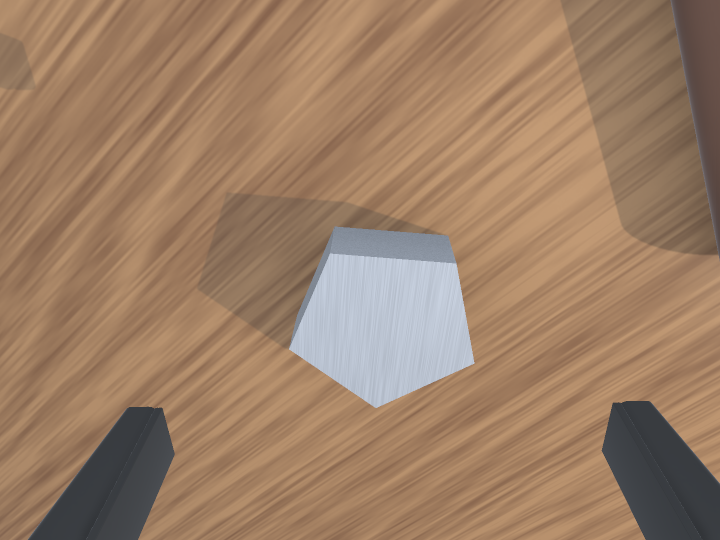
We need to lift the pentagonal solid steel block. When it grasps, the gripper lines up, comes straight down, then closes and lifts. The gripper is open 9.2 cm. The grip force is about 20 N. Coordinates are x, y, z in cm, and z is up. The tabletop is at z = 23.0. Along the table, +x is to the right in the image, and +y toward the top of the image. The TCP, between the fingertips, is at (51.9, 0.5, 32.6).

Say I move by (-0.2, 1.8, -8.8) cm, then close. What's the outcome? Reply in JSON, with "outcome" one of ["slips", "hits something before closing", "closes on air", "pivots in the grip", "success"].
{"outcome": "closes on air"}
